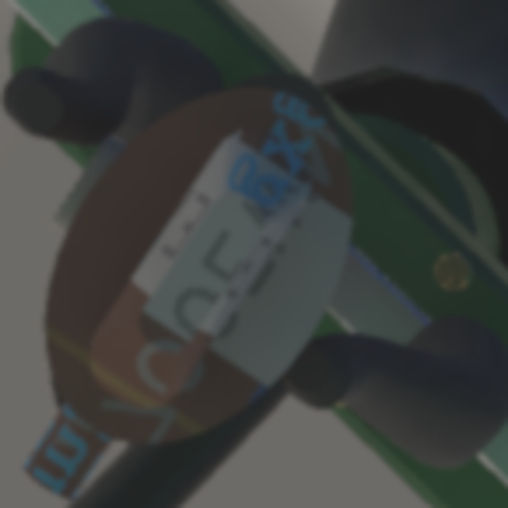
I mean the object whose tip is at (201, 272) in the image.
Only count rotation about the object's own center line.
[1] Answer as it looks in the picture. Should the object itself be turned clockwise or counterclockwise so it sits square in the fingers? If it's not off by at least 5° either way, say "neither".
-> clockwise

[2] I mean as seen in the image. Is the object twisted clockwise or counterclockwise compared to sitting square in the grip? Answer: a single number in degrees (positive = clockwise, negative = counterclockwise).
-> -10.3

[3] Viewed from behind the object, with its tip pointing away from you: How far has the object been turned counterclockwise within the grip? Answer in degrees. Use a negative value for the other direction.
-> -10.3
